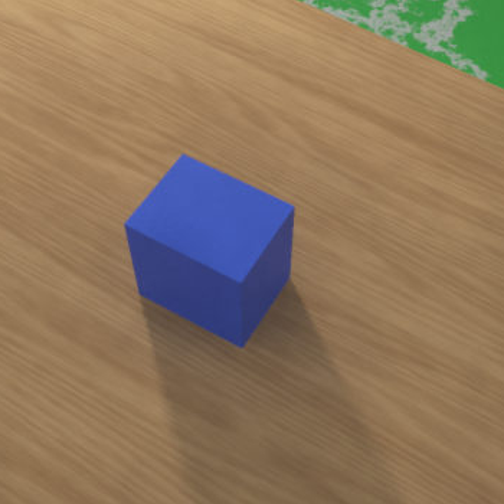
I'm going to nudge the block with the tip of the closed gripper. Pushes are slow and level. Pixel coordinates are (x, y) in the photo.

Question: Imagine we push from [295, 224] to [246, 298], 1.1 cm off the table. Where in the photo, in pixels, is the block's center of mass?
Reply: [213, 252]

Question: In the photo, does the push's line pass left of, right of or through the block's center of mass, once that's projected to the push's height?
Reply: Right of it

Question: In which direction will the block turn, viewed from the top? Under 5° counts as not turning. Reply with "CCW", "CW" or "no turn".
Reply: CW
